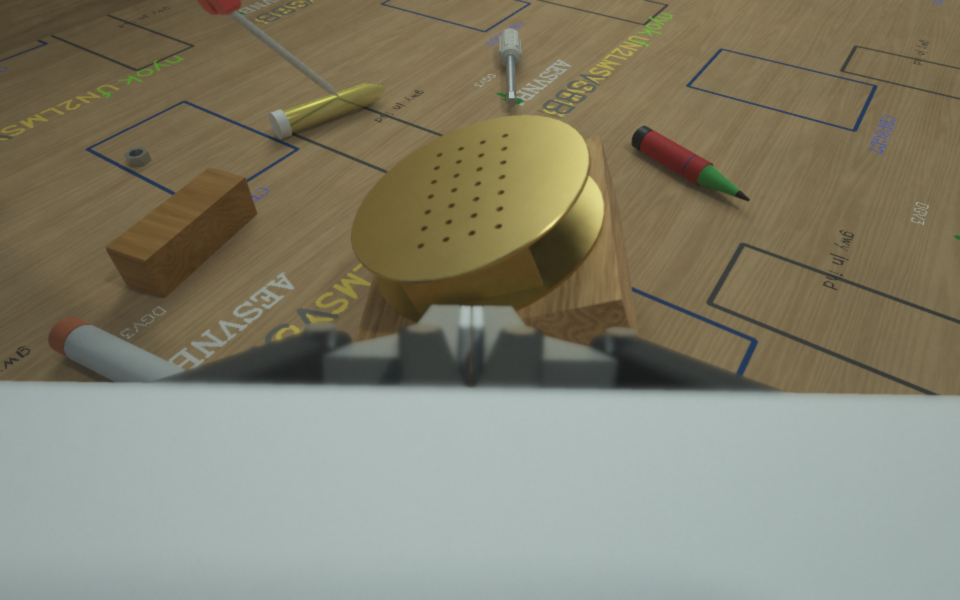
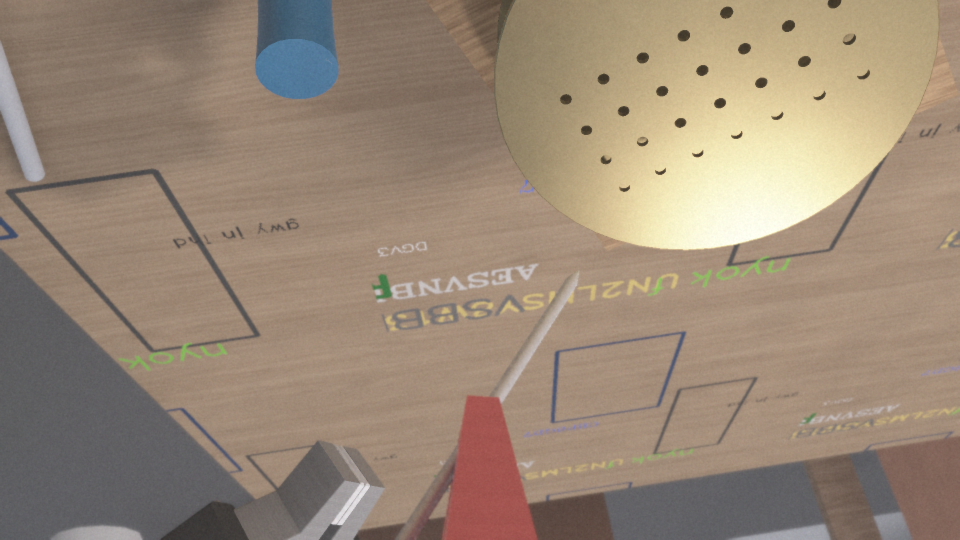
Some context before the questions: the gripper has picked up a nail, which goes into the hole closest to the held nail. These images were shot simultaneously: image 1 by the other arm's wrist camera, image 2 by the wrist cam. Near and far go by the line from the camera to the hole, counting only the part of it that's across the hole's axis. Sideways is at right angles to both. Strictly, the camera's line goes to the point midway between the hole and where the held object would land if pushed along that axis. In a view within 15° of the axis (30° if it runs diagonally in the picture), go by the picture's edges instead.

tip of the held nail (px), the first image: (338,96)
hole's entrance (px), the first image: (420,245)
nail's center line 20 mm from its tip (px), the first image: (286,55)
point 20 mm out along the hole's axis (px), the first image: (397,204)
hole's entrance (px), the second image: (565,99)
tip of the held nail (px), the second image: (578,270)
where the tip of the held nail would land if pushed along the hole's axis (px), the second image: (568,99)
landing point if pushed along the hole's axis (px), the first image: (422,244)
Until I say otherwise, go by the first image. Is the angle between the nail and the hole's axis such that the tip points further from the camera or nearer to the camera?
further
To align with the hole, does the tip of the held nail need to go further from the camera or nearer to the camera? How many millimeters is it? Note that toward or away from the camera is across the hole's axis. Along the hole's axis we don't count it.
nearer, 0.3 mm
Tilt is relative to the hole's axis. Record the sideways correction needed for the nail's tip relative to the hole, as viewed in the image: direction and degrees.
Left, 21°
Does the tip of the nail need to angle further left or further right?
Further left
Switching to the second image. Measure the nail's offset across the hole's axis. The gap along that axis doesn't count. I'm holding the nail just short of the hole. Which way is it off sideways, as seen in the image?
Right.
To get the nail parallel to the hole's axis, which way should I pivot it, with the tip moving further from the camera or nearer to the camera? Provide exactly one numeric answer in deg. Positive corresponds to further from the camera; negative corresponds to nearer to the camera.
-3
